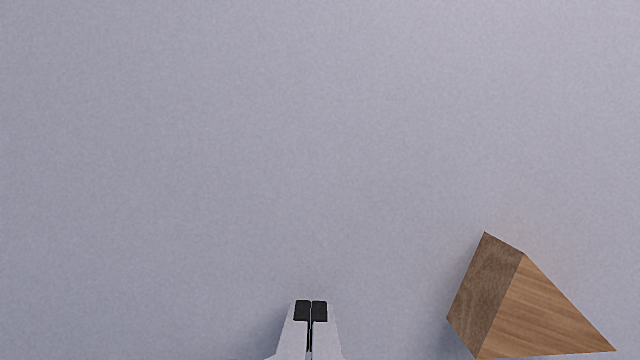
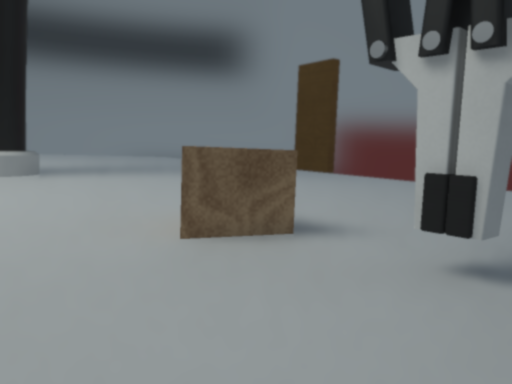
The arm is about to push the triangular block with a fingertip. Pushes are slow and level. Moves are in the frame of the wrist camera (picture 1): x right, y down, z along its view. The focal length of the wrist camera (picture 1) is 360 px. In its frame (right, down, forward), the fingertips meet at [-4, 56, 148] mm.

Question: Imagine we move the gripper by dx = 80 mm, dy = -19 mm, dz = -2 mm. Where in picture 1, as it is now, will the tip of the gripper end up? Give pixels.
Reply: [508, 271]

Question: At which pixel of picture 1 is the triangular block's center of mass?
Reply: [515, 302]

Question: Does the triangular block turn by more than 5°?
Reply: Yes
